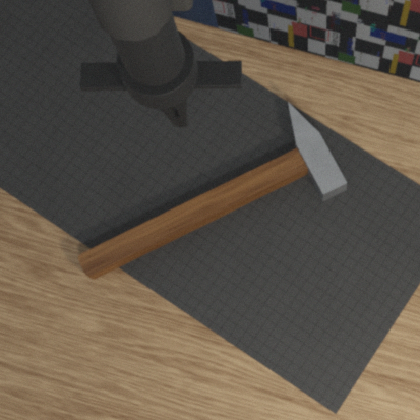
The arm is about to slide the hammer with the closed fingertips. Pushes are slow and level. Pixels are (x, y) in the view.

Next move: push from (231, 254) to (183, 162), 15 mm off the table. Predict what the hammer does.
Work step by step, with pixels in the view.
In the view, it goes mostly up.
The center of mass is at (299, 164).
The push's line passes left of the center of mass.
Pushing up, left of the center of mass, turns it clockwise.
Answer: It slides, and turns clockwise by about 30° (seen from above).
